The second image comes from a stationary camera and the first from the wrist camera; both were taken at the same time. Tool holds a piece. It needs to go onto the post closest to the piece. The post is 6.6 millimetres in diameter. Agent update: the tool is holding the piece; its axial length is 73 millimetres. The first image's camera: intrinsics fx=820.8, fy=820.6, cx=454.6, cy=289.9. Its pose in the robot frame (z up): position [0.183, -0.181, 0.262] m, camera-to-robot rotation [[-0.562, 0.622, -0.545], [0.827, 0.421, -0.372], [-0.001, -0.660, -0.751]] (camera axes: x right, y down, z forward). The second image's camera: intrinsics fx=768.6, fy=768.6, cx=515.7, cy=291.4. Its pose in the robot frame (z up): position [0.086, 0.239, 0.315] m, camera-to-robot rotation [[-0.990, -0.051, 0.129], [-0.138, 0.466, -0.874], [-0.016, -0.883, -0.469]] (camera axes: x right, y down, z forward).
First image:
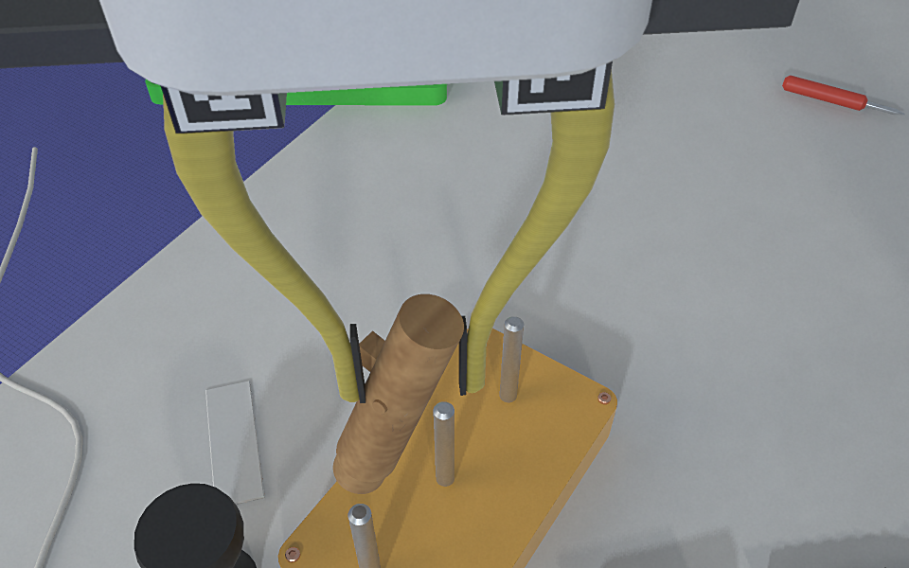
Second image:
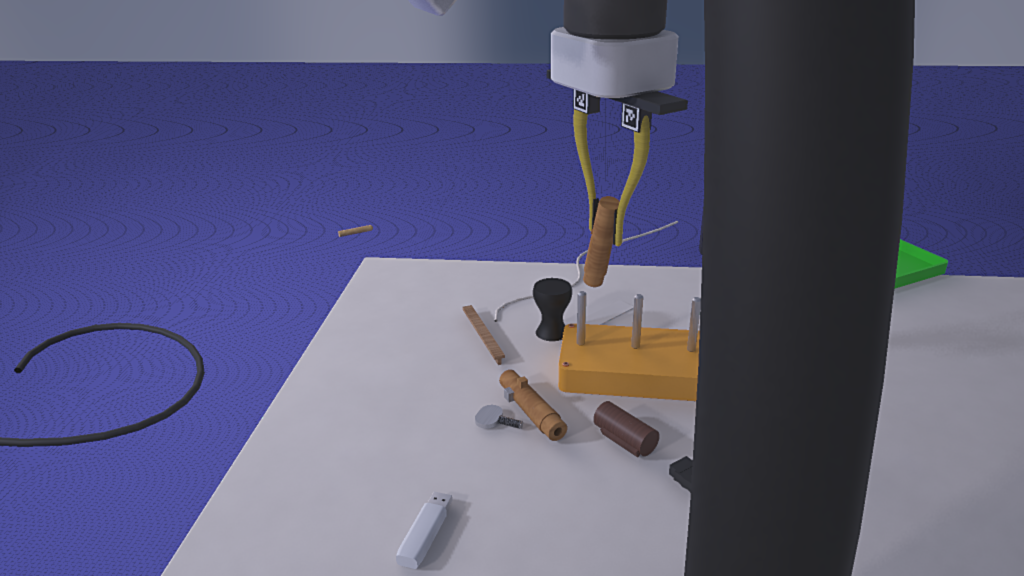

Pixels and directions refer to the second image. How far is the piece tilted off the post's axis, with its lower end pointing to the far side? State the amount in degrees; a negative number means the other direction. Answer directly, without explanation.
+16
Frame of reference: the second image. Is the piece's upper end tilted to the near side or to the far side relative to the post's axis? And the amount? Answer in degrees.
near side, 16 degrees
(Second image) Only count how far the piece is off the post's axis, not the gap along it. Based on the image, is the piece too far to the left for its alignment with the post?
No
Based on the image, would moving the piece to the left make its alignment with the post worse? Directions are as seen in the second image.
No
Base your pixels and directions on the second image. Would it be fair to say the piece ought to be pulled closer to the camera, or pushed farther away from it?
pulled
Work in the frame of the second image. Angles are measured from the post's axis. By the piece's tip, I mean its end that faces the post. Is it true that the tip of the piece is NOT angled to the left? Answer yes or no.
no
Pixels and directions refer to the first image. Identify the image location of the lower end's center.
[359, 469]
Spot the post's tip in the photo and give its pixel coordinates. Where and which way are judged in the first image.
[359, 512]
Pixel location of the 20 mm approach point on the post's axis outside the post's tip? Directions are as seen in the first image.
[352, 477]
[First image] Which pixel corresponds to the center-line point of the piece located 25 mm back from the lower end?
[380, 426]
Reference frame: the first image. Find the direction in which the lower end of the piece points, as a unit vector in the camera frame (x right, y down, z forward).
[-0.30, 0.60, 0.74]
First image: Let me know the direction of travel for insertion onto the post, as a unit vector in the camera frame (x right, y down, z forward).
[0.00, 0.66, 0.75]
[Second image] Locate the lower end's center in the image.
[593, 280]
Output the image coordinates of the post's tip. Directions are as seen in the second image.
[582, 292]
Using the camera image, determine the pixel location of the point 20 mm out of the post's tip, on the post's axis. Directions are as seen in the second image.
[582, 267]
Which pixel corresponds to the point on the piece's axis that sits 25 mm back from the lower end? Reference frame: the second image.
[598, 255]
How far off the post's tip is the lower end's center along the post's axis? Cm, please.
0.75 cm
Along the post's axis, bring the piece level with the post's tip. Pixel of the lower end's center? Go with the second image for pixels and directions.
[592, 289]
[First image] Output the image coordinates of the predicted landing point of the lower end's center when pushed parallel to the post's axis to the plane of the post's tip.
[361, 482]
